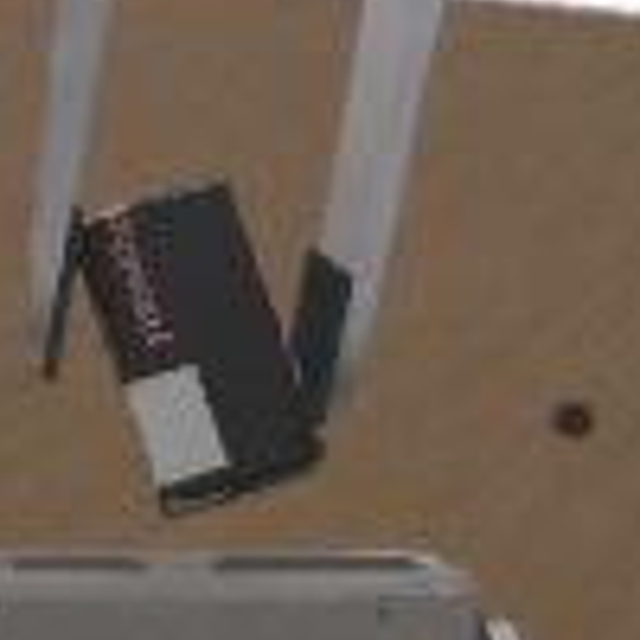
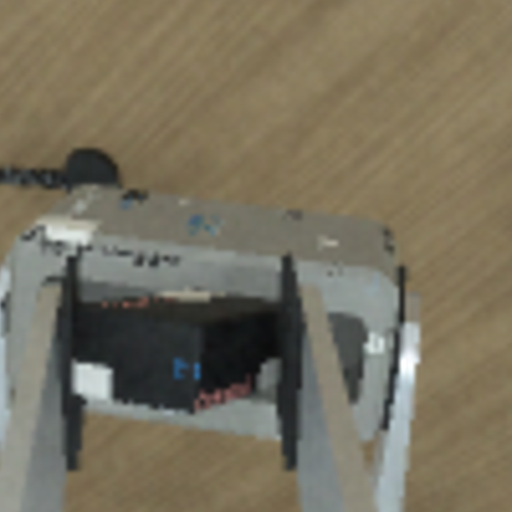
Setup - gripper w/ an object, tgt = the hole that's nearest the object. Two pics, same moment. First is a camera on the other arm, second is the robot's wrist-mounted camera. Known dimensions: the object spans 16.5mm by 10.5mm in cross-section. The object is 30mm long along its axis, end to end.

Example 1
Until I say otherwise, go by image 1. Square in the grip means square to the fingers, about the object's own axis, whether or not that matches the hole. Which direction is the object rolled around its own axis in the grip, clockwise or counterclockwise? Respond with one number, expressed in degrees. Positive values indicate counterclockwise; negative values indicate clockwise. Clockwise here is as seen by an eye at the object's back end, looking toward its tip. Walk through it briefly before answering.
Across its tip, its midline runs from (171, 514) to (317, 466)
Square in the fingers, that would run from (172, 513) to (316, 468)
So it's rolled about 6° clockwise
So: -6
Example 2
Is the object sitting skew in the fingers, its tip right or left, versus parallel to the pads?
Right
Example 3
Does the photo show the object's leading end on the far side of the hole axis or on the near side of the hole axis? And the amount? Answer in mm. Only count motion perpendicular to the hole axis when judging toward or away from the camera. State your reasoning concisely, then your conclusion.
Image 1: tip at (244, 490), hole at (314, 564)
Image 2: tip at (241, 334), hole at (290, 357)
Let g be the gap along the axis, d the offset away from image 1's camera, and s the offset to the right in image 1
s ≈ -6.8 mm
In image 1 it looks 7.3 mm out along the axis: 0.99 g + 0.1 d = 7.3
In image 2 it looks -1.6 mm out along the axis: 0.36 g - 0.93 d - 0.03 s = -1.6
Solving: g = 6.9 mm, d = 4.6 mm
So: 4.6 mm to the far side
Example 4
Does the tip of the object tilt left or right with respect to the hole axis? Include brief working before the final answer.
Tip at (244, 490)
30 mm back along its center line: (149, 217)
If it were straight, that would be at (244, 189)
The difference has a component of 97.1 px left
At about 9.83 px/mm, that's 97.1 / 9.83 = 9.9 mm
Its back end leans asin(9.9 / 30) = 19° that way, so its tip points right
So: Right
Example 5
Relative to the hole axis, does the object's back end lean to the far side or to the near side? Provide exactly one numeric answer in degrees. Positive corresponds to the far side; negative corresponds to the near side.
10
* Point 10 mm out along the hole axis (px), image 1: (315, 461)
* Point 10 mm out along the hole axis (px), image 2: (283, 383)
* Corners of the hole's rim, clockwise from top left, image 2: (221, 298), (370, 316), (357, 413), (211, 395)
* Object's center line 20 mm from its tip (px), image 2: (172, 349)
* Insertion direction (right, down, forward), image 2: [0.15, -0.07, 0.99]
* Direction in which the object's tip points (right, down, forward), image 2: [0.43, 0.16, 0.89]
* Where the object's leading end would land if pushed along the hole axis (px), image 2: (247, 317)
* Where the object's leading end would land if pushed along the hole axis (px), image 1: (244, 560)
